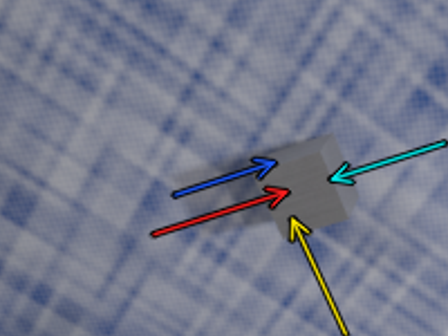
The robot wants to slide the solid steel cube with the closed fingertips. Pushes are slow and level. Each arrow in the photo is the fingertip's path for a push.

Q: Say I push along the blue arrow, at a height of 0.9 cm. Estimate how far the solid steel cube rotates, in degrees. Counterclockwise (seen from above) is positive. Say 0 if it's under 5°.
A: -20
